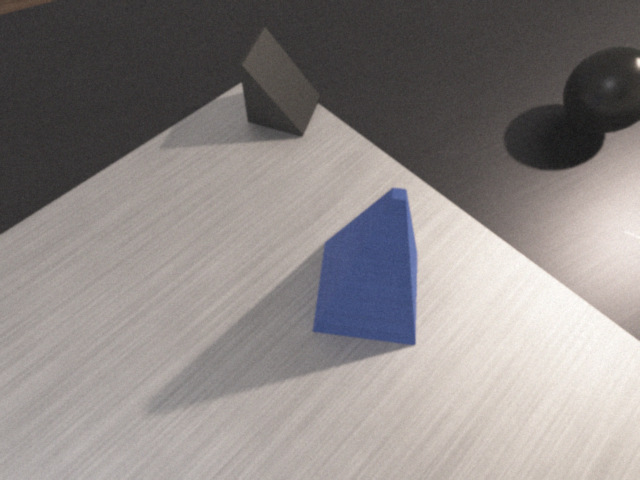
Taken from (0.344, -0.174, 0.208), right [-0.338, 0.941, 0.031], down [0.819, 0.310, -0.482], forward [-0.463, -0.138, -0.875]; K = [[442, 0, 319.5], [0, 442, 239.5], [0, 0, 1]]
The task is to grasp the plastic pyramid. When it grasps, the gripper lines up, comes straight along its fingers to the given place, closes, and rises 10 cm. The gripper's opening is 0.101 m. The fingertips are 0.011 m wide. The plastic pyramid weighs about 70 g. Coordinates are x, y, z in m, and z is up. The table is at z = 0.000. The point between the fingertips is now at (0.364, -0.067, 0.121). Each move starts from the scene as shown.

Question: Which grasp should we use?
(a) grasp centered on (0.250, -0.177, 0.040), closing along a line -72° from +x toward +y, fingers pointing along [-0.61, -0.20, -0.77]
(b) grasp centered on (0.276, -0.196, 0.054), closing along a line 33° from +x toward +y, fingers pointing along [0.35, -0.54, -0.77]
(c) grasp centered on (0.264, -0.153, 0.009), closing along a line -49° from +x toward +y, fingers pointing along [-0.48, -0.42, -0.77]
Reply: (a)

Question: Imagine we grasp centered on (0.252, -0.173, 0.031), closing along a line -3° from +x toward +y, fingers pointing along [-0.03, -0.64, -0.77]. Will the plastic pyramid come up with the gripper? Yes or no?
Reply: Yes

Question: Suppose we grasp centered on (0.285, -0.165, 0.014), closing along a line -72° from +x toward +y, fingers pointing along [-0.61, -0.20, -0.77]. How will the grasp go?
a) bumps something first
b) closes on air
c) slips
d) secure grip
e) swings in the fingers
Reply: b

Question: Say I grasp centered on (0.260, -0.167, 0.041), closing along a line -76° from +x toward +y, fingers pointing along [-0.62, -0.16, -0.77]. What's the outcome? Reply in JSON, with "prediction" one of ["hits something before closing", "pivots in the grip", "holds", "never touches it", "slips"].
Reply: {"prediction": "holds"}

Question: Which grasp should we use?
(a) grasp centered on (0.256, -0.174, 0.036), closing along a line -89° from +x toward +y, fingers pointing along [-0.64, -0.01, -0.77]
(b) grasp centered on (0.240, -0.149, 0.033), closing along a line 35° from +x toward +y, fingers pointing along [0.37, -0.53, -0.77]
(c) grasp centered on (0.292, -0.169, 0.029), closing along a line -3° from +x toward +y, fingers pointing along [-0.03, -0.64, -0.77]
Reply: (a)

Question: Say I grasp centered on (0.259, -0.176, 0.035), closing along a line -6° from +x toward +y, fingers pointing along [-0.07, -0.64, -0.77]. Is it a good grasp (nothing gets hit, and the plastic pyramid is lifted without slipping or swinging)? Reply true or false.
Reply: true
